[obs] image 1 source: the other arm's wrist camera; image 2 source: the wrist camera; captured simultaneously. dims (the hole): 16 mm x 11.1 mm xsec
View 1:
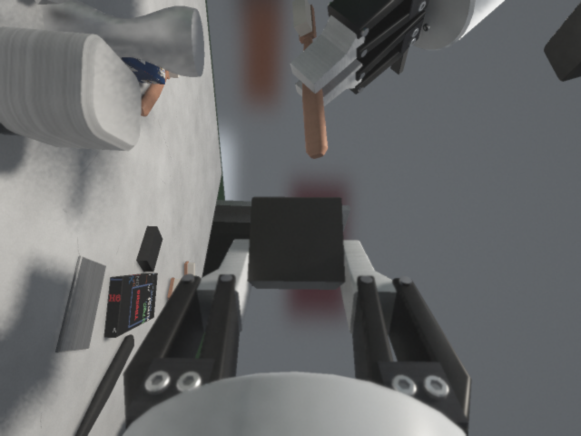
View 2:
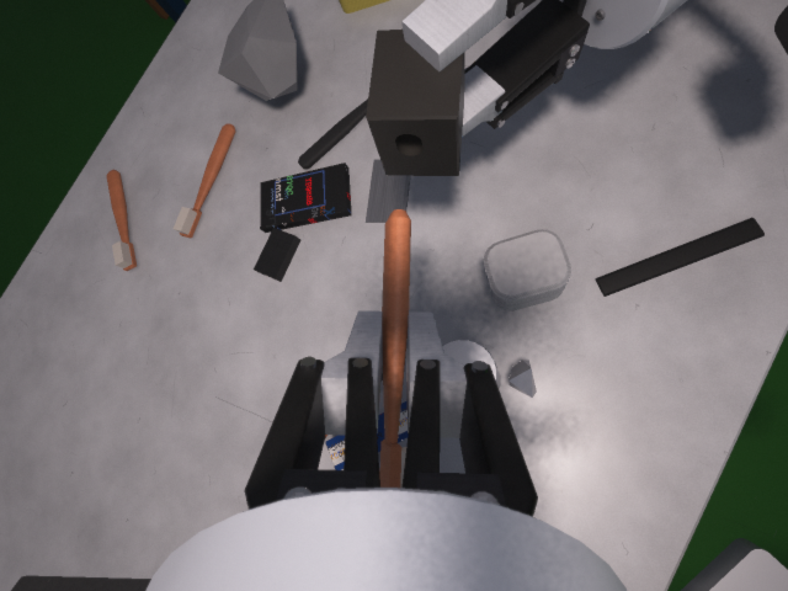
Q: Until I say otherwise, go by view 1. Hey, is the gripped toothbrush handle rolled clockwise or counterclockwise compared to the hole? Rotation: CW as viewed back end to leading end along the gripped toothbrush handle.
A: Clockwise

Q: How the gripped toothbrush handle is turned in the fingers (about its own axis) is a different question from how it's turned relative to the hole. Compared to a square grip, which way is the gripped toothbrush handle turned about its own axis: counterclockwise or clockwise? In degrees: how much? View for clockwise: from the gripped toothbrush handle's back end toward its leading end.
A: 19° clockwise

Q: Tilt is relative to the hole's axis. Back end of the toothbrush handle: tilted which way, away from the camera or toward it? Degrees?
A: Toward the camera, 3°

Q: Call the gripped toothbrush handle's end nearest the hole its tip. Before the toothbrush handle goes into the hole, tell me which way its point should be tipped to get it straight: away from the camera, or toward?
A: Toward

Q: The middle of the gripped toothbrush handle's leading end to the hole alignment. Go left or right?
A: Left

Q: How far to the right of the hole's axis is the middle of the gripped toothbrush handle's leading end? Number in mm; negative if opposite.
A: +7.6

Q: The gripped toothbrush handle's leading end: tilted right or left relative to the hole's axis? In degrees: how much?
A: 3° right

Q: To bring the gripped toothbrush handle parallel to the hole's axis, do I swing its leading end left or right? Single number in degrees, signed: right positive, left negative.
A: -3
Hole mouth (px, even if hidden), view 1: [304, 210]
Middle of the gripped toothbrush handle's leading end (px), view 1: [317, 156]
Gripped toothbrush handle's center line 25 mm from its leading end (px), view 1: [314, 119]
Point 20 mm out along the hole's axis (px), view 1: [304, 178]
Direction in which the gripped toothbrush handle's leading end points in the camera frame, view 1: [0.05, 0.96, -0.26]
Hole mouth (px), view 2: [409, 145]
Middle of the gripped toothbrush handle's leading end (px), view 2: [398, 213]
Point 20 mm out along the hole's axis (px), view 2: [405, 188]
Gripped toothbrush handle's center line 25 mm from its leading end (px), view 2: [396, 275]
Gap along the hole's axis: 34.5 mm
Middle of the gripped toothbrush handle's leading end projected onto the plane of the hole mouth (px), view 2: [406, 134]
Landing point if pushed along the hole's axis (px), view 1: [318, 210]

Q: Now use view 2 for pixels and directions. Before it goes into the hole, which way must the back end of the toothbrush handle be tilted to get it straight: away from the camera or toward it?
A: The back end must be tilted 3° toward the camera.

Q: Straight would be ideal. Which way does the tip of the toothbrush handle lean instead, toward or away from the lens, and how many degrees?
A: Toward the lens, 3°

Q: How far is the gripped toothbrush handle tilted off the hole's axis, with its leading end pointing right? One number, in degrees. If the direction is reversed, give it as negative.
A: -4
